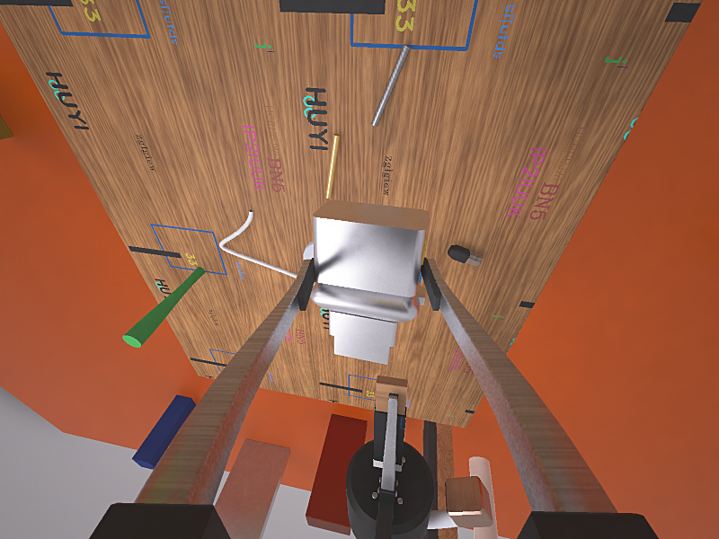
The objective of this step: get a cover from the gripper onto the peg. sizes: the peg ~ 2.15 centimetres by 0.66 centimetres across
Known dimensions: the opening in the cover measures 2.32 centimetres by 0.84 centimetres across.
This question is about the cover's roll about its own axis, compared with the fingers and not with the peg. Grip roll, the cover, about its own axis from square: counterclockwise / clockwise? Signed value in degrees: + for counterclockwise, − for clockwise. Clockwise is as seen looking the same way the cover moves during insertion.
-11.6
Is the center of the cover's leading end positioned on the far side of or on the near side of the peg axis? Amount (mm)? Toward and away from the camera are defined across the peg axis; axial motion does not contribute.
Near side, 30.7 mm
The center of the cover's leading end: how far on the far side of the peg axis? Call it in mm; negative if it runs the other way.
-30.7
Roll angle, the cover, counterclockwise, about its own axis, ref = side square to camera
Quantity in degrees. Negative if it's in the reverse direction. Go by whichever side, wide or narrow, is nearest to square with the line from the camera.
-9.5
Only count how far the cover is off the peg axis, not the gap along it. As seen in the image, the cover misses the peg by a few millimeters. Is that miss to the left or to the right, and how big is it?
To the left, 17.5 mm
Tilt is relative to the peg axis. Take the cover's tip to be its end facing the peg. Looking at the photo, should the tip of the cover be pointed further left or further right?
It should be pointed further right.
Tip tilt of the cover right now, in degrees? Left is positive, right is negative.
+3.7°
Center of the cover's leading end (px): [363, 350]
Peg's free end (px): [391, 381]
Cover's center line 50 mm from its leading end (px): [369, 266]
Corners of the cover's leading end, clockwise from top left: [340, 336], [391, 346], [388, 365], [333, 354]
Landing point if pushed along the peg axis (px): [364, 420]
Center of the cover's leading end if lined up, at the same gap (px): [395, 315]
